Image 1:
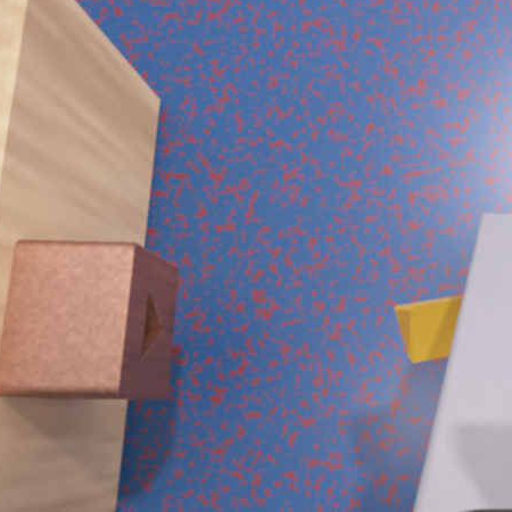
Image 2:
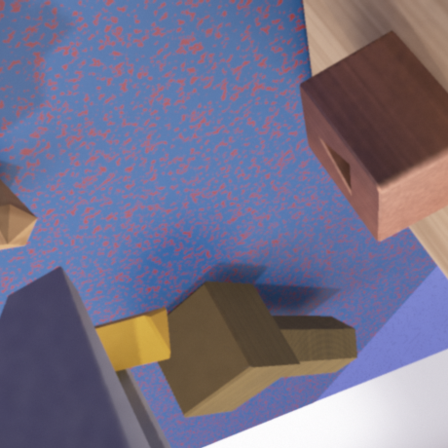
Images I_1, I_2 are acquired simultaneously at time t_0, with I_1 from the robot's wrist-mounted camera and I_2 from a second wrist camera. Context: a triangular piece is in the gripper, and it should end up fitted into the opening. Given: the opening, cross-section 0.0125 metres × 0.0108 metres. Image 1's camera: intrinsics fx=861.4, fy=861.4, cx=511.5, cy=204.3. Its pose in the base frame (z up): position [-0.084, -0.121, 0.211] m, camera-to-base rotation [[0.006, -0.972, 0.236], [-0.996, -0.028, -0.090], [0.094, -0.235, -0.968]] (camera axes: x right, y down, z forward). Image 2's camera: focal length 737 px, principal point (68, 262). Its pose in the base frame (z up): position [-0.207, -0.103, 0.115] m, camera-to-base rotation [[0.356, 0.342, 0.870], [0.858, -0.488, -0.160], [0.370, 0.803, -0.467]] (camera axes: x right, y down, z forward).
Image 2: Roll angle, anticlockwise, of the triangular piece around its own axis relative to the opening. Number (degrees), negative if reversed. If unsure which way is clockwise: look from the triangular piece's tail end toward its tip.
38

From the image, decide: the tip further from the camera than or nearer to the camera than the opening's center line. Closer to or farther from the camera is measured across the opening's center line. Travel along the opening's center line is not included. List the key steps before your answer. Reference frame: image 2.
Image 2: tip at (162, 326), opening at (339, 165)
Image 1: tip at (404, 325), opening at (152, 325)
Let g be the gap along the axis, d the offset away from image 2's camera, and s the offset downward in image 2
s ≈ 10.8 mm
In image 2 it looks 42.9 mm out along the axis: 0.98 g + 0.21 d - 0.01 s = 42.9
In image 1 it looks -0.6 mm across the axis (down is positive): -0.88 d - 0.47 s = -0.6
Solving: g = 45.0 mm, d = -5.1 mm
So: nearer

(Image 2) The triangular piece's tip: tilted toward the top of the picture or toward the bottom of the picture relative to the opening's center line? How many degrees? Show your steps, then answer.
Tip at (162, 326)
10 mm back along its center line: (118, 337)
If it were straight, that would be at (118, 349)
The difference has a component of 10.3 px toward the top of the picture
At about 5.02 px/mm, that's 10.3 / 5.02 = 2.1 mm
Its tail end leans asin(2.1 / 10) = 12° that way, so its tip points toward the bottom of the picture
So: 12° down

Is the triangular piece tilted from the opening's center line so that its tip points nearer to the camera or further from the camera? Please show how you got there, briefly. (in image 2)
If it were straight, the triangular piece would be seen about 95° from end-on
It's seen about 113° from end-on
Its tail end leans 113 - 95 = 18° further from the camera, so its tip points nearer to the camera
So: nearer
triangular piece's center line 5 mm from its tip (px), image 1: (432, 320)
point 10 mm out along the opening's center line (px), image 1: (209, 326)
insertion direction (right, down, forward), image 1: [-1.00, -0.03, -0.09]
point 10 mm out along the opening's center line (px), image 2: (293, 191)
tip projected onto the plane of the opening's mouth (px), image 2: (374, 211)
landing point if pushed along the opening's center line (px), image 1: (129, 321)
